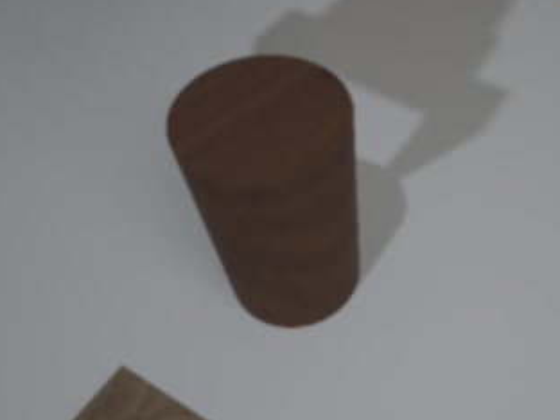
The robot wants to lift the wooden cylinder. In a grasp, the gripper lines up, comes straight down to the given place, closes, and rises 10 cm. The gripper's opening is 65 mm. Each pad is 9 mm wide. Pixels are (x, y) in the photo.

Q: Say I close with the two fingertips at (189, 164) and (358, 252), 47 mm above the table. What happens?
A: It's held firmly, and lifts cleanly.
